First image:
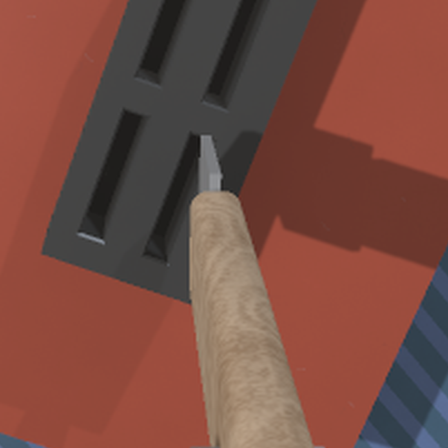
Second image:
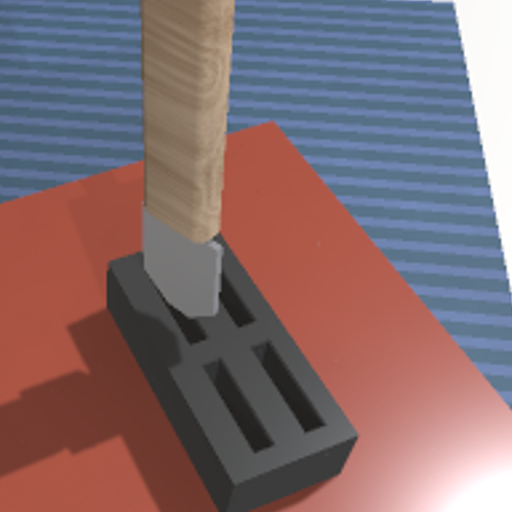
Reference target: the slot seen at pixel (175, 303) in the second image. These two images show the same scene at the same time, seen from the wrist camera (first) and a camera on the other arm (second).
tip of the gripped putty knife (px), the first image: (201, 183)
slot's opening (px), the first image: (179, 199)
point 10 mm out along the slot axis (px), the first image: (181, 211)
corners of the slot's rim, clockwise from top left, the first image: (191, 134), (214, 142), (167, 263), (144, 255)
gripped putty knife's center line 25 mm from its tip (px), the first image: (210, 226)
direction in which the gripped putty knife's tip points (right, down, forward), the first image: [0.00, -0.33, 0.94]
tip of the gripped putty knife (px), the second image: (179, 308)
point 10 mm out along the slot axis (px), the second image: (178, 281)
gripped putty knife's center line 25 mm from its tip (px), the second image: (180, 245)
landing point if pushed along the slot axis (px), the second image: (177, 321)
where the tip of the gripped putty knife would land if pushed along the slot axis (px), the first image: (199, 177)
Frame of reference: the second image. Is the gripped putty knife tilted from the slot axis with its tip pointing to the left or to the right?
right
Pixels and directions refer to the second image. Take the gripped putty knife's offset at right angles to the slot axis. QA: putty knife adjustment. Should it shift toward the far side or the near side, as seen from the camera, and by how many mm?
Far side, 7 mm
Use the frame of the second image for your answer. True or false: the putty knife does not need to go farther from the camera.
False
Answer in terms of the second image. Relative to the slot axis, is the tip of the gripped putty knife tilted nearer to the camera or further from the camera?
nearer
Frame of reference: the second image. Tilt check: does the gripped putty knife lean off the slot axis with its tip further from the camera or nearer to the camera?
nearer
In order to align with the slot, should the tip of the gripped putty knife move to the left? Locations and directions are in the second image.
yes
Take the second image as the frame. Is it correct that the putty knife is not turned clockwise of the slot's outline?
Yes
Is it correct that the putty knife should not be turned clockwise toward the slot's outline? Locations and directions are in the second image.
No
